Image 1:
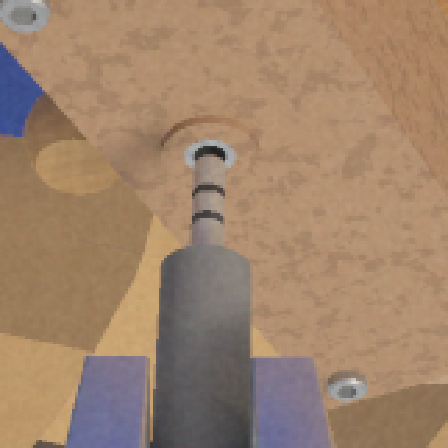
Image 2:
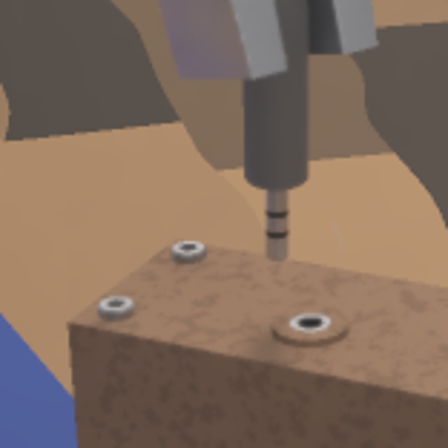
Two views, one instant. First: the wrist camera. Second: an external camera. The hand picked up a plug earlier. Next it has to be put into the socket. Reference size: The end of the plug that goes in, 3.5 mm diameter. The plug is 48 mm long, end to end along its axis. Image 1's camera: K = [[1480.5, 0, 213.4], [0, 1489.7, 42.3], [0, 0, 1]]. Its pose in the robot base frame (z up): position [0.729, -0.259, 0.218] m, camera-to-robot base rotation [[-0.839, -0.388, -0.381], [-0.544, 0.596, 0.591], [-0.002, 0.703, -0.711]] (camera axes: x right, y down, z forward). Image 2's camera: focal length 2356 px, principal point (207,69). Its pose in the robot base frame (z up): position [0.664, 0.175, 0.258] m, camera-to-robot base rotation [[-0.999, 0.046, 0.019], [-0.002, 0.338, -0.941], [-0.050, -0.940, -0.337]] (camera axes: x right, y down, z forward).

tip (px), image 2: (277,257)
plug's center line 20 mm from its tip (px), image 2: (276,140)
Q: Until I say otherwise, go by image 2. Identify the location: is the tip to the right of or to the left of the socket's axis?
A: left
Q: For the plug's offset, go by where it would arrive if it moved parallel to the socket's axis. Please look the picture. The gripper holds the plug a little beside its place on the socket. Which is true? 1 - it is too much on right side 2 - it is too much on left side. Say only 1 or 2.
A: 2
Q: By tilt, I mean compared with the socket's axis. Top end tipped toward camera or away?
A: toward
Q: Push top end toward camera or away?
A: away
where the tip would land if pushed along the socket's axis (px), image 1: (209,109)
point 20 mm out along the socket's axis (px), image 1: (209,295)
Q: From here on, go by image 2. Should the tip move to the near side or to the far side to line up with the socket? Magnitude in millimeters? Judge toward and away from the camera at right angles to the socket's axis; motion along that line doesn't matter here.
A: near side, 6.8 mm
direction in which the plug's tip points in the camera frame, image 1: [0.02, -0.76, 0.65]
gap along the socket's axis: 7.8 mm
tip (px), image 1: (209,161)
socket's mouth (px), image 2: (310,322)
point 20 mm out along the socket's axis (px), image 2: (305,200)
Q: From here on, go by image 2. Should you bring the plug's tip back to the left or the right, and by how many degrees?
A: The right, 2°
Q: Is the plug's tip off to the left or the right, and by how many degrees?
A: The left, 2°
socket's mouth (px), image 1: (209,156)
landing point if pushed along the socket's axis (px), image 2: (279,304)
